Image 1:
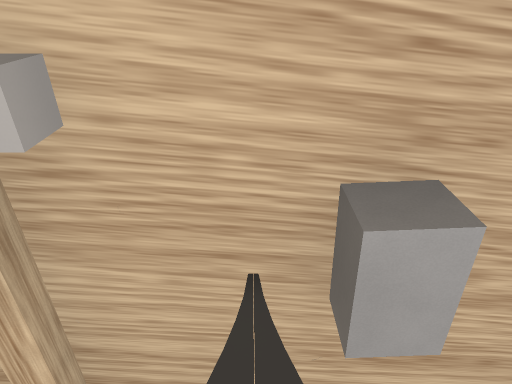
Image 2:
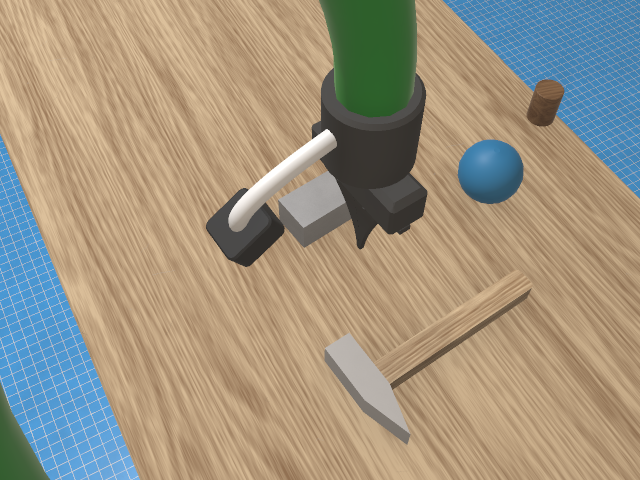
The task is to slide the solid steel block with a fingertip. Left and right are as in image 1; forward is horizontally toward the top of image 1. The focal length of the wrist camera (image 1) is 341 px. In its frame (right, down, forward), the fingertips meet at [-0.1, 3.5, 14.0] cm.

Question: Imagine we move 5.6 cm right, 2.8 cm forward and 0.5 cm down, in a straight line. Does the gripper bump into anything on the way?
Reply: Yes

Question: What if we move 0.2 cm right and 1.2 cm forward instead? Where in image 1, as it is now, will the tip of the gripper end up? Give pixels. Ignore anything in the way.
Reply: [259, 252]
